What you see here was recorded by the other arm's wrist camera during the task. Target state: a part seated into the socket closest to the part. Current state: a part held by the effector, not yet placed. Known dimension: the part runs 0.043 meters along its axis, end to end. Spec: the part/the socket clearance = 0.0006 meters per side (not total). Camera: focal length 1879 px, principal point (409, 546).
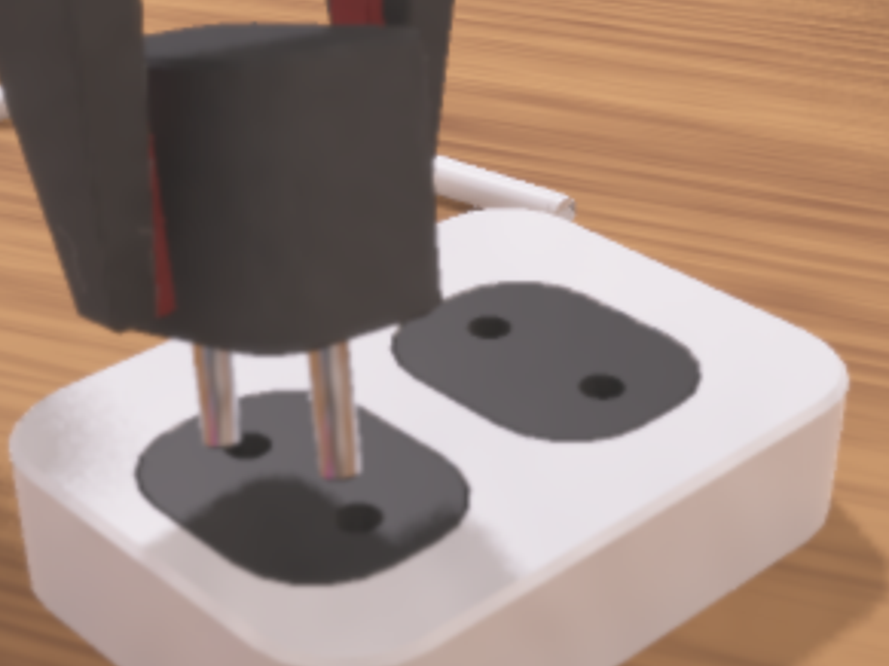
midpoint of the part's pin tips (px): (279, 459)
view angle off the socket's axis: 55°
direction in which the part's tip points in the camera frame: [0.08, 0.93, 0.36]
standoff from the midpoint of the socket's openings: 7.6 mm
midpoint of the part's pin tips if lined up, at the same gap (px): (298, 423)
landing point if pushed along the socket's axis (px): (283, 517)
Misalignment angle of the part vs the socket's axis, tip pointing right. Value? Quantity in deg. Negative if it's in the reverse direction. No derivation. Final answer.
3
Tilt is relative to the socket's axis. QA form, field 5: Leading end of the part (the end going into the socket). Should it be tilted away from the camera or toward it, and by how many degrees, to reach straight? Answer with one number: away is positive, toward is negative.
16°
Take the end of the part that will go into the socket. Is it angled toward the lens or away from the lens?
Toward the lens
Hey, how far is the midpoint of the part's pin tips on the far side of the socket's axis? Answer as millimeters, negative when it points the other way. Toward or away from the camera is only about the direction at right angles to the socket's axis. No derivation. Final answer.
-6.7
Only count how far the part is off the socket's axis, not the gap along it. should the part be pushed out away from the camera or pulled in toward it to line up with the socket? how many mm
pushed out away from the camera, 6.7 mm
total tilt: 16°
